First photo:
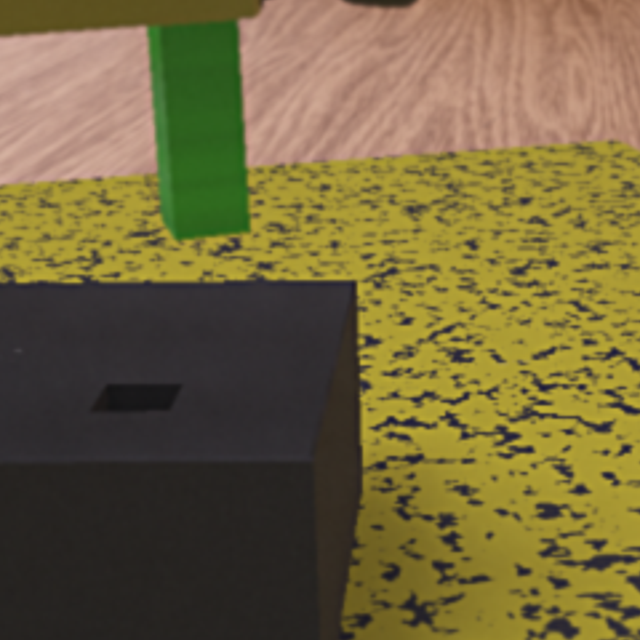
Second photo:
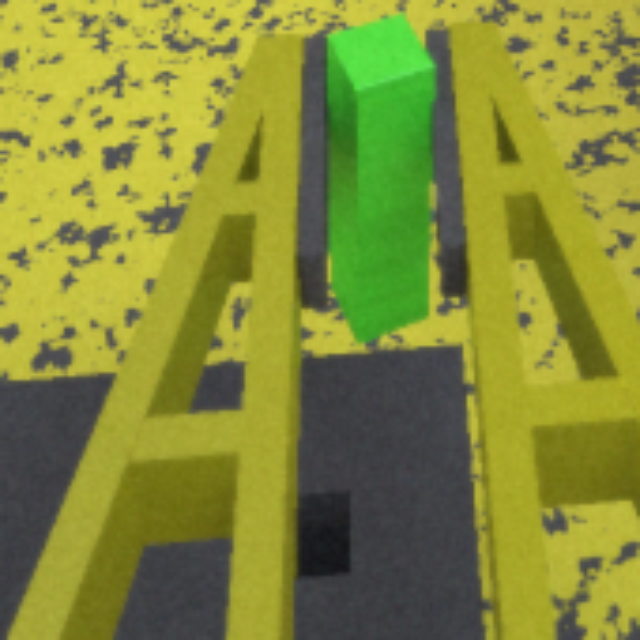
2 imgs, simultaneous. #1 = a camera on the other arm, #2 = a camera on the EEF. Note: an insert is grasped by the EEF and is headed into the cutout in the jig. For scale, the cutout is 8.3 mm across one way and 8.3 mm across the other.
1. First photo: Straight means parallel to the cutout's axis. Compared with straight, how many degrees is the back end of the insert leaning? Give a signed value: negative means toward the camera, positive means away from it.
-2.3°
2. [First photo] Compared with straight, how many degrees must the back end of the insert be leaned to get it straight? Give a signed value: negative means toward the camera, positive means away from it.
+2.3°
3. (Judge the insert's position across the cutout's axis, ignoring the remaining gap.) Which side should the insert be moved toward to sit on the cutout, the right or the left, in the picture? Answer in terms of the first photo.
left
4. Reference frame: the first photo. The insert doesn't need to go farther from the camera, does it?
Yes, it does.
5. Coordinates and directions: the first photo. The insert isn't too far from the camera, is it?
No, it isn't.
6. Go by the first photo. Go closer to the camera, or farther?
Farther.
